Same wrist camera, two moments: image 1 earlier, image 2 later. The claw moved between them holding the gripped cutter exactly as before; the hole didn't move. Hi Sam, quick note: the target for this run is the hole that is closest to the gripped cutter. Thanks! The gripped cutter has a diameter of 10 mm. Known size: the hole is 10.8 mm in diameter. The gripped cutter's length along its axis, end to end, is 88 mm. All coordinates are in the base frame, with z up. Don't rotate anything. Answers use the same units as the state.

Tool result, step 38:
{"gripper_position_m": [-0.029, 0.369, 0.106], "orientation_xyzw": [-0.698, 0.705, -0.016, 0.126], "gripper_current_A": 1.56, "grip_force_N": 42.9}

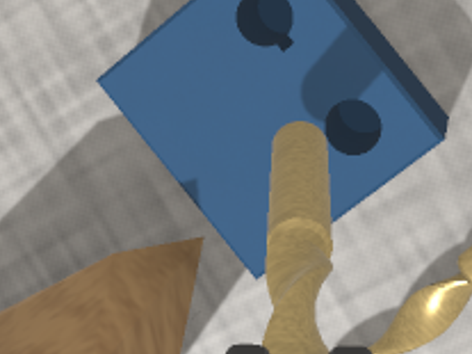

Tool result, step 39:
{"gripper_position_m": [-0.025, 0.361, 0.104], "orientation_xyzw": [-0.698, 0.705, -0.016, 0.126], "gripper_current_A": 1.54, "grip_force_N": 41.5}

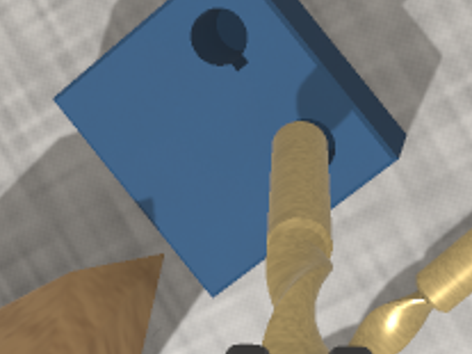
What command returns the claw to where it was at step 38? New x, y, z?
[-0.029, 0.369, 0.106]
